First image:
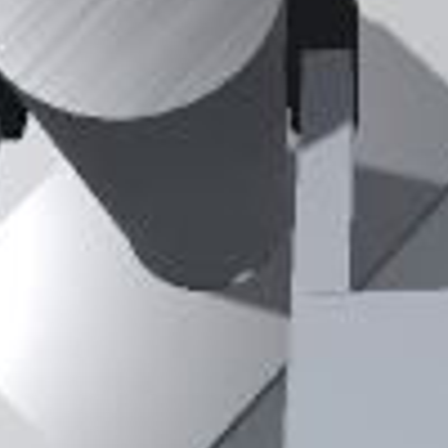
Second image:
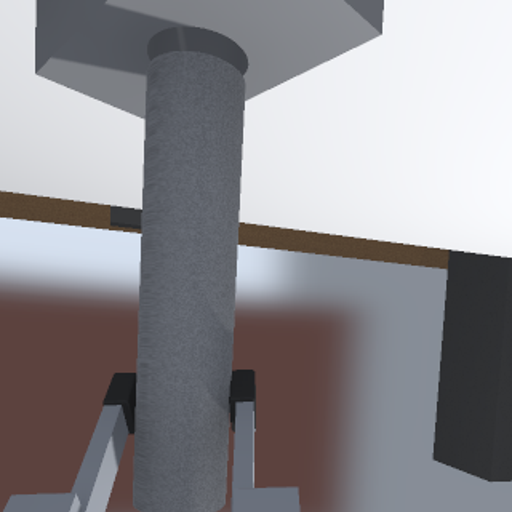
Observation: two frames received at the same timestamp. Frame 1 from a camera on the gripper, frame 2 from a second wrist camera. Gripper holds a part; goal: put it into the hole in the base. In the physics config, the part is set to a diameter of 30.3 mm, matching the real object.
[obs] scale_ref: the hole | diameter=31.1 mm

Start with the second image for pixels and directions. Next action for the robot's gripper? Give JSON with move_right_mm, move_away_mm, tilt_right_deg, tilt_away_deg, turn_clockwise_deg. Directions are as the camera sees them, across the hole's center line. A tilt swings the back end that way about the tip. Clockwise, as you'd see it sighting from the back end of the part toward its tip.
{"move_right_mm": 0.2, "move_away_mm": -0.1, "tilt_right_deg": 0, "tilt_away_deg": 0, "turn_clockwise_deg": 0}

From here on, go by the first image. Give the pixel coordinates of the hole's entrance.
(205, 209)

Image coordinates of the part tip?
(204, 203)

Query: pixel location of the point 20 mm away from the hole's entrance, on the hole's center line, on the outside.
(198, 190)

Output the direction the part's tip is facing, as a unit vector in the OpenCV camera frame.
[-0.08, 0.31, 0.95]

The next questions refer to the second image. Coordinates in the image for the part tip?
(196, 80)

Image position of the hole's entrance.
(198, 59)

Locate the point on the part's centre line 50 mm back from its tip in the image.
(190, 244)

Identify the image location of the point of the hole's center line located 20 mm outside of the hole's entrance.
(195, 126)

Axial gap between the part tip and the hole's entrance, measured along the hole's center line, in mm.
6.3 mm

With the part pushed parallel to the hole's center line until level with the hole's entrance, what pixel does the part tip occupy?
(197, 59)

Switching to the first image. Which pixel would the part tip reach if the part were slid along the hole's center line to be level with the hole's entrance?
(206, 209)

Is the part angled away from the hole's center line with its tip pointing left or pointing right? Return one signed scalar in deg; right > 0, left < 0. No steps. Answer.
0

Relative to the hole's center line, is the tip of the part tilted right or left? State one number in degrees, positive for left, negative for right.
0
